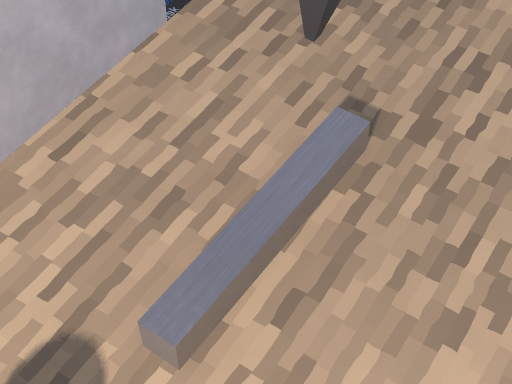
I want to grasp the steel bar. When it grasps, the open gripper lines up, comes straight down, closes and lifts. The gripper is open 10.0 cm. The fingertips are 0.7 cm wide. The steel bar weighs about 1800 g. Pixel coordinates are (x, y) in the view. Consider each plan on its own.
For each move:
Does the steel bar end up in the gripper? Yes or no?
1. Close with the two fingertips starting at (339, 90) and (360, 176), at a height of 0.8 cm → No
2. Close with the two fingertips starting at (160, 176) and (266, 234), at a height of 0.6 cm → No
